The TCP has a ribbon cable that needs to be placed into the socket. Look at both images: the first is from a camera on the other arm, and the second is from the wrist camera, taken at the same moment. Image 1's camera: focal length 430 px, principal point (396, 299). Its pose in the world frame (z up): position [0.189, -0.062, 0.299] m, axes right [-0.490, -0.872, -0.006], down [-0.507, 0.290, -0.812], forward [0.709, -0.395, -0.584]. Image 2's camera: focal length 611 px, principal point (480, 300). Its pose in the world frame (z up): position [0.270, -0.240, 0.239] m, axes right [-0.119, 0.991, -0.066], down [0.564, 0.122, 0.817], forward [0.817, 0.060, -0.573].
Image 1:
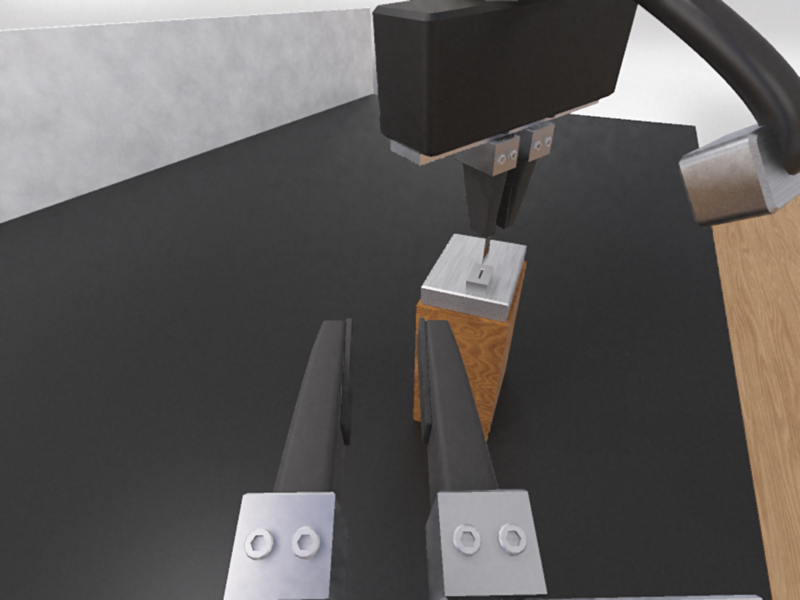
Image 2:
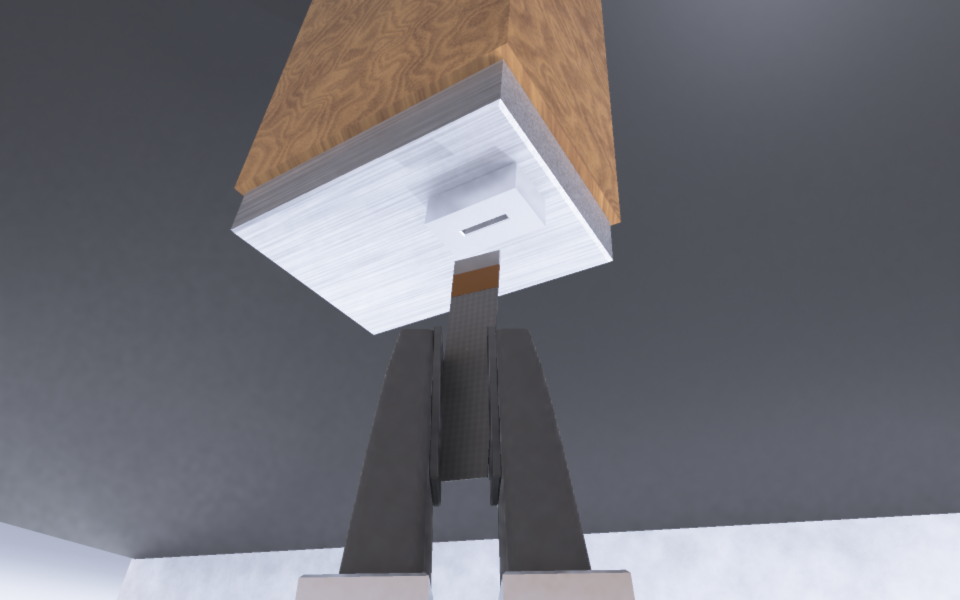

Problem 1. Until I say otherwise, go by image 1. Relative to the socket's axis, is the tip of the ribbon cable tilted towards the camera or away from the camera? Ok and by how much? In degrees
0°
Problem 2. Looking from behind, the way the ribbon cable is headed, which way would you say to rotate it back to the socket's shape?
Counterclockwise.
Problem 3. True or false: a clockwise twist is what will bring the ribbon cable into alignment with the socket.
False
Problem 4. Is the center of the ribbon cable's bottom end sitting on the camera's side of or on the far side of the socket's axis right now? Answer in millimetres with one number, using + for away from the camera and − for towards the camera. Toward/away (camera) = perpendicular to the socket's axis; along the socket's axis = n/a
-0.3
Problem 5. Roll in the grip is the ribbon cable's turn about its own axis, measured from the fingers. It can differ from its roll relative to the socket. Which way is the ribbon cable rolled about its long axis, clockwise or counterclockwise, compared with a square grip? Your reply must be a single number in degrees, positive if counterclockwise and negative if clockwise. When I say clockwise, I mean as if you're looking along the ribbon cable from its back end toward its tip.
+27
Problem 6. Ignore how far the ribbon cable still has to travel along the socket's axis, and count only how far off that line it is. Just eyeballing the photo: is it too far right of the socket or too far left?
It's too far right.
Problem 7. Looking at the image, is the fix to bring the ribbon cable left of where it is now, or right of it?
The fix is to bring it left.
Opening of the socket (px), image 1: (480, 273)
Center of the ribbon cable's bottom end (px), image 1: (485, 260)
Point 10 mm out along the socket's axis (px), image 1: (482, 260)
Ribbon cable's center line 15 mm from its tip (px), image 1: (487, 240)
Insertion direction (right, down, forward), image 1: [0.01, 0.81, 0.58]
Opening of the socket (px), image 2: (484, 225)
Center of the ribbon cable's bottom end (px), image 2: (477, 256)
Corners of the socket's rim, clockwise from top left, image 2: (461, 231), (505, 214), (508, 219), (464, 235)
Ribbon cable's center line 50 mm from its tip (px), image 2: (459, 477)
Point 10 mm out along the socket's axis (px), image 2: (481, 258)
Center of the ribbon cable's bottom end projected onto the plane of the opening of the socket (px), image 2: (480, 220)
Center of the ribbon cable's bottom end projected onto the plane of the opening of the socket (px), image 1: (483, 274)
